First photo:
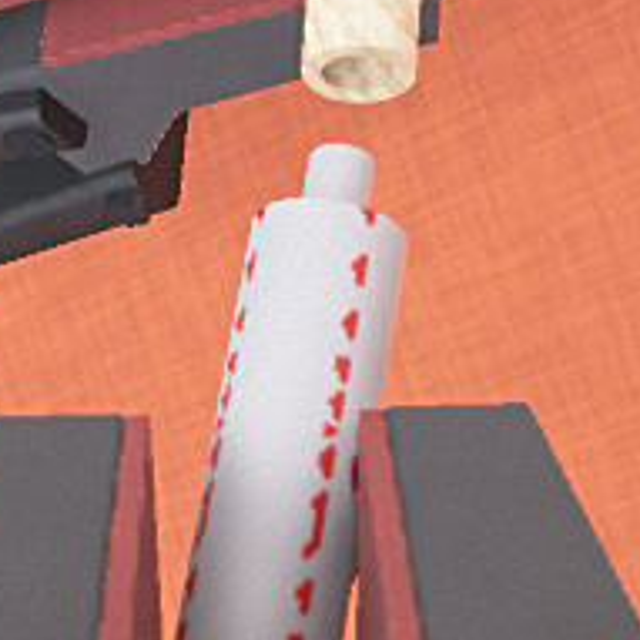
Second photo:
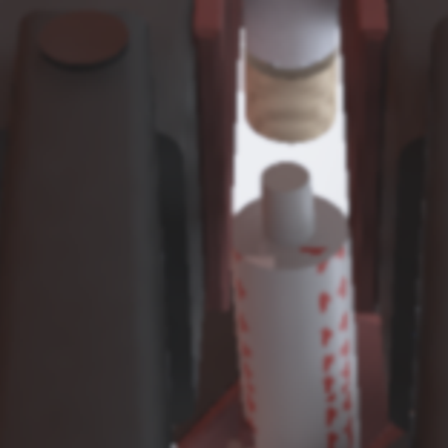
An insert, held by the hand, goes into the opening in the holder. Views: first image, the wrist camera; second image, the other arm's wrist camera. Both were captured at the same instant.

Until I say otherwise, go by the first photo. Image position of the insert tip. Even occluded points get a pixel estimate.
(342, 159)

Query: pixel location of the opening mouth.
(358, 74)

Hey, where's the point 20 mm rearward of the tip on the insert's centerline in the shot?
(293, 438)

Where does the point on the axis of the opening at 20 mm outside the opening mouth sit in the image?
(341, 351)

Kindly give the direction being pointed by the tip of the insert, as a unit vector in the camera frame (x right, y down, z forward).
[0.19, -0.94, 0.27]

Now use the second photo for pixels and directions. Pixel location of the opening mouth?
(290, 113)

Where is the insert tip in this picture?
(285, 176)

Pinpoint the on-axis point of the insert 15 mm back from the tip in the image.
(294, 314)

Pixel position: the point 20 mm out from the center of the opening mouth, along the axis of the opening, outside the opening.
(290, 287)

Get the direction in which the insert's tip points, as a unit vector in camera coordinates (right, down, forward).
[-0.09, -0.90, -0.42]

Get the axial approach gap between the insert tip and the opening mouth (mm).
5.9

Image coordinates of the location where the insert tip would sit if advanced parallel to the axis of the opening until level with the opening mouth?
(285, 121)

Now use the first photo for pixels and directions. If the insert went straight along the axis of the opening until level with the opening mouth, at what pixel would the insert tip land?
(347, 80)

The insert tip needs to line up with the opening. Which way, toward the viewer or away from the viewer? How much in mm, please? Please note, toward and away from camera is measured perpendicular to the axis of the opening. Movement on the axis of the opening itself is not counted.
0.8 mm toward

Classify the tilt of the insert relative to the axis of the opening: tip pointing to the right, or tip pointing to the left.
right

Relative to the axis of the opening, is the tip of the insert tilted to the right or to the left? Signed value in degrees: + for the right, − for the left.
6
